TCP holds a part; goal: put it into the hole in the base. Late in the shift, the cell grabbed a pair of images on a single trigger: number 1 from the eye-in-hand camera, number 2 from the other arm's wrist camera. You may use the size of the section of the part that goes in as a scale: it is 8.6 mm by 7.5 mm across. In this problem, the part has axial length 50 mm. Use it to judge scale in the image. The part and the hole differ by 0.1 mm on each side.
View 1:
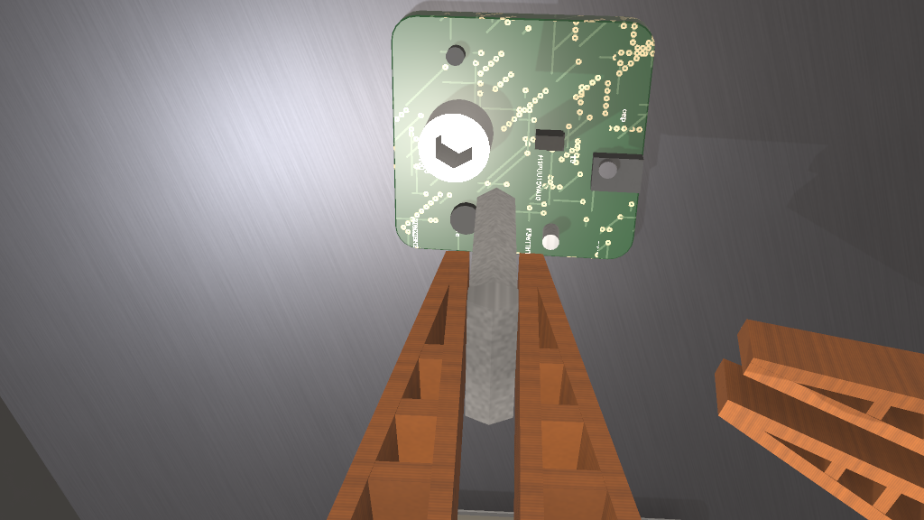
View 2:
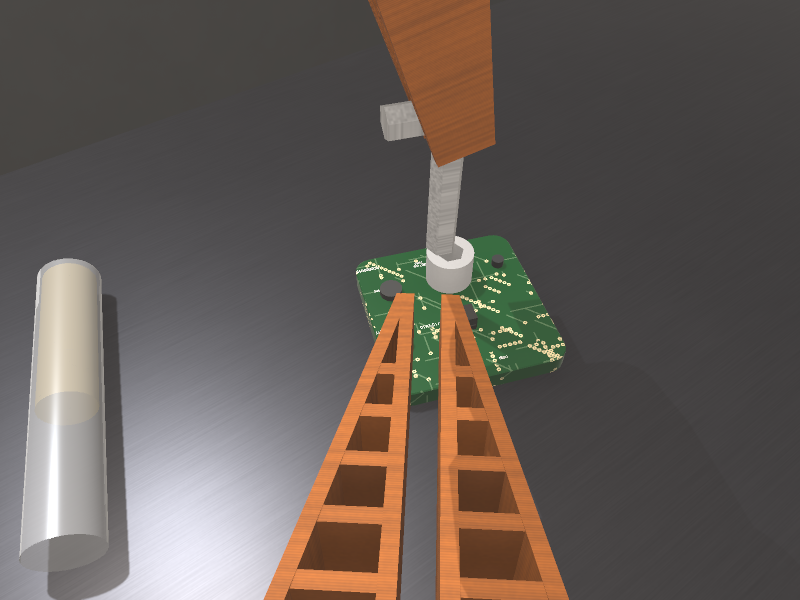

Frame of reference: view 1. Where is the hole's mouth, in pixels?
(453, 148)
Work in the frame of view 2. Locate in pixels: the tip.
(440, 246)
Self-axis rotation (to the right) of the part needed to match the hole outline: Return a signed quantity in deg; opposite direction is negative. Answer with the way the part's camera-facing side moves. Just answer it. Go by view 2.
0
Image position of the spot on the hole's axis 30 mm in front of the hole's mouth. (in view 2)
(455, 175)
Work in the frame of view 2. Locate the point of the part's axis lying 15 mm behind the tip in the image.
(443, 208)
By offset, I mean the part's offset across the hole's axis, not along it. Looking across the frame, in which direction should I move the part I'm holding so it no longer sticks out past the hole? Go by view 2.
To the right.
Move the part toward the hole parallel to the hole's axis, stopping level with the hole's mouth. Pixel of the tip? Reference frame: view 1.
(500, 182)
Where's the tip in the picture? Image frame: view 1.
(495, 206)
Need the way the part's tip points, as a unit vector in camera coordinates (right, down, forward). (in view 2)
[0.00, 0.61, 0.79]
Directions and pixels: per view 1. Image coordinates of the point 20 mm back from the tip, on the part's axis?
(494, 249)
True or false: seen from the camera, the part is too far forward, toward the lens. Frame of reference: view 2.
True
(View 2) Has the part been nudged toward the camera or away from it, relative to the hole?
Toward it
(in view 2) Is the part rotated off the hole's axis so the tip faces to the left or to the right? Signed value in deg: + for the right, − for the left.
-1
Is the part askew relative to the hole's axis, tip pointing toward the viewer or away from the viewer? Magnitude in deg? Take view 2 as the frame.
away, 3°
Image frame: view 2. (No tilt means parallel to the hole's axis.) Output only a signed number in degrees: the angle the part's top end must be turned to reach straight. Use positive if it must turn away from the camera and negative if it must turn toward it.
3
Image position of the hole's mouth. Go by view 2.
(450, 251)
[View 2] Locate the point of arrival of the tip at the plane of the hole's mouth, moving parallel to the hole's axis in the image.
(438, 278)
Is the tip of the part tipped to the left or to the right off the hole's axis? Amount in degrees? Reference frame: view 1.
left, 3°
